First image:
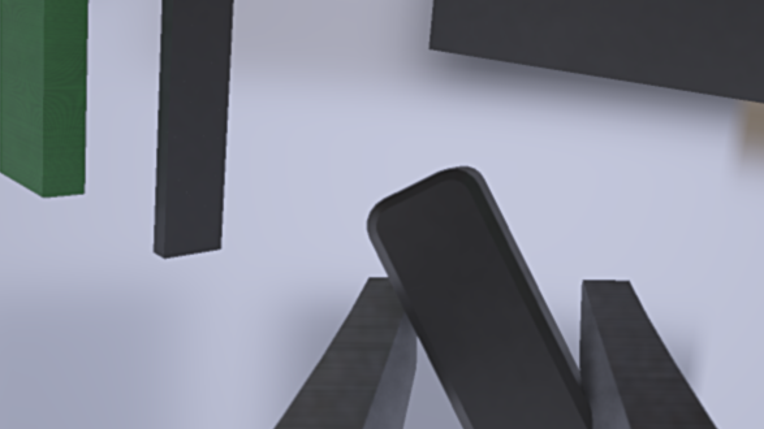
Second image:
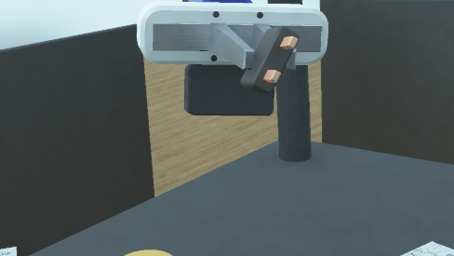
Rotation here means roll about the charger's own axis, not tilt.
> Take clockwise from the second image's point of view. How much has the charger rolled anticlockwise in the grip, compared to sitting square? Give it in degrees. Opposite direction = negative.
-27
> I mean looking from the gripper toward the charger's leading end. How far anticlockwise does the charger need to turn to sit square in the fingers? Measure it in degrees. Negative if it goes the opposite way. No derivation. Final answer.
-27
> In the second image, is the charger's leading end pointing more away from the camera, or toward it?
Toward
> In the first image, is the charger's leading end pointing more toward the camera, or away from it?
Away
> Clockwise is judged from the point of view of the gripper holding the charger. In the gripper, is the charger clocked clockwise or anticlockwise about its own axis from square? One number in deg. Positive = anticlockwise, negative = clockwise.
27
